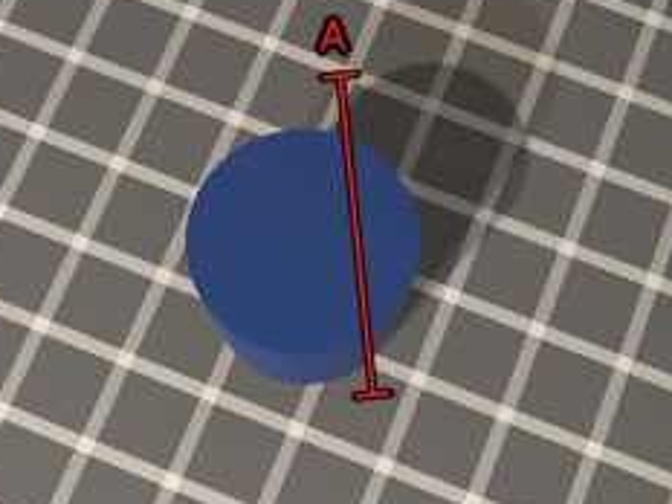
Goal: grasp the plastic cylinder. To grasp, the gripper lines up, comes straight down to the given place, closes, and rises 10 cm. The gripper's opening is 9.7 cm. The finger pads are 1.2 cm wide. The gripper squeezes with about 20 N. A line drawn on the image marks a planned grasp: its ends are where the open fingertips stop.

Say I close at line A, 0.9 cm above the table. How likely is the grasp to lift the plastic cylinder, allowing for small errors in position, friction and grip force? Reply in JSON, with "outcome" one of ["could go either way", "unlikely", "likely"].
{"outcome": "likely"}
